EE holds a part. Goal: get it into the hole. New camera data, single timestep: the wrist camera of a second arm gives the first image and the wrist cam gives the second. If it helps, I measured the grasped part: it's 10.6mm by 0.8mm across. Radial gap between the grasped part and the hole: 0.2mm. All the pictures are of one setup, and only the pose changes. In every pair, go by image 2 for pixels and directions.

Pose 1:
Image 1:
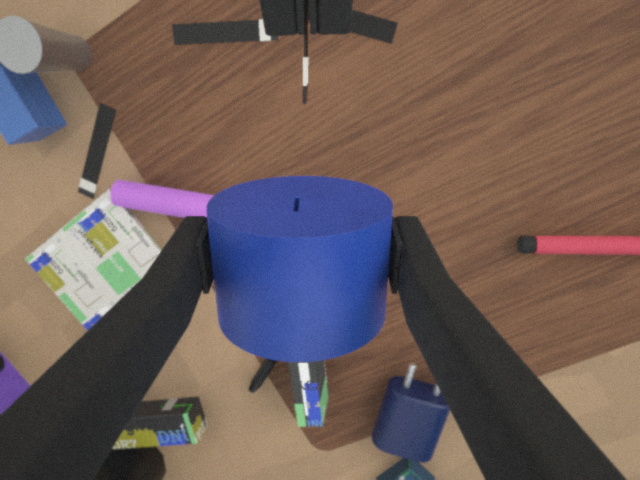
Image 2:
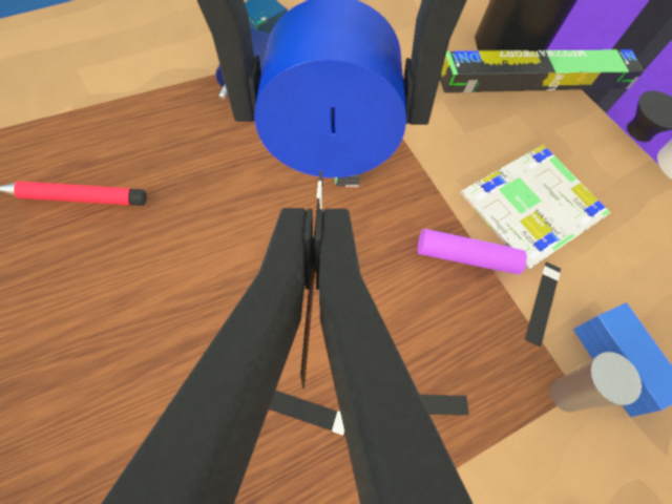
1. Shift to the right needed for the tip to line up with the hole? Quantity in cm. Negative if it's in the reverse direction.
+0.27

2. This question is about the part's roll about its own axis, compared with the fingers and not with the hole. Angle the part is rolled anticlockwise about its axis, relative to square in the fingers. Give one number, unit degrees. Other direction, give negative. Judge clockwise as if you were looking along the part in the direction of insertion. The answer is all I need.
0

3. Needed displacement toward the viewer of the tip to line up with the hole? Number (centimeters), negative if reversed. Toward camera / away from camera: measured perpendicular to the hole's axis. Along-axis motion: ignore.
+0.05

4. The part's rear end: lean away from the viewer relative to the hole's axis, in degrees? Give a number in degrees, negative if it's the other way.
+1
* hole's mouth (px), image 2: (333, 121)
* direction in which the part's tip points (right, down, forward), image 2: [0.06, -0.84, 0.53]

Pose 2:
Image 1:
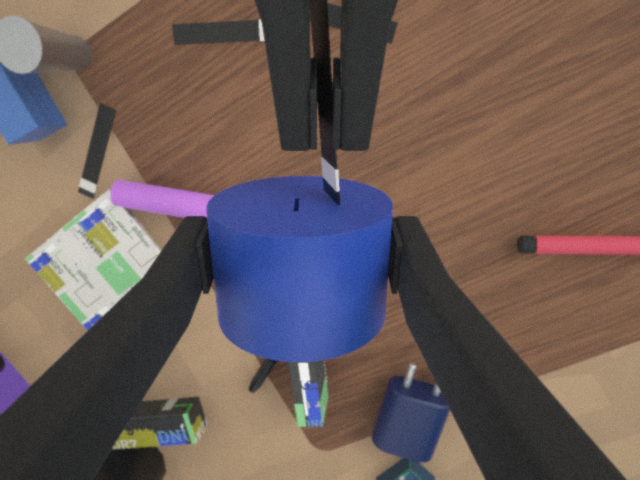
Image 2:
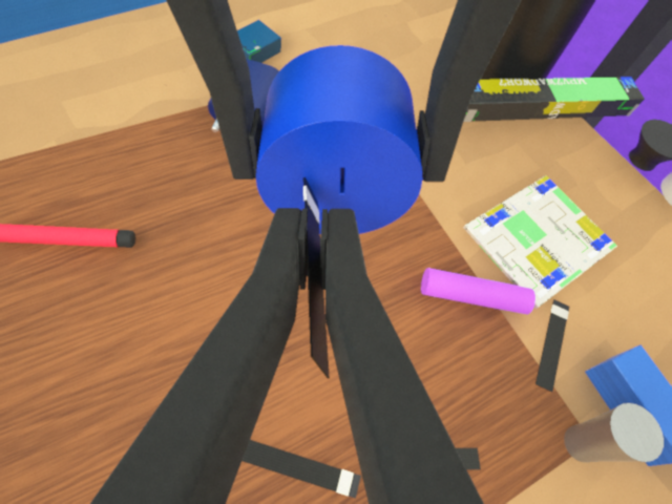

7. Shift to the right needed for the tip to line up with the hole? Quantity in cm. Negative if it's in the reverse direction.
+0.93

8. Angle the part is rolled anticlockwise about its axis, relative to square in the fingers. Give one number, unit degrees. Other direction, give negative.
+19

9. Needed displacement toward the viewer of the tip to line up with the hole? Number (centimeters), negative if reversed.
+0.34

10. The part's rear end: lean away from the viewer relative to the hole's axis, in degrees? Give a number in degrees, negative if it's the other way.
-8
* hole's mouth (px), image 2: (342, 181)
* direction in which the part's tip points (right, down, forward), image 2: [-0.07, -0.73, 0.68]
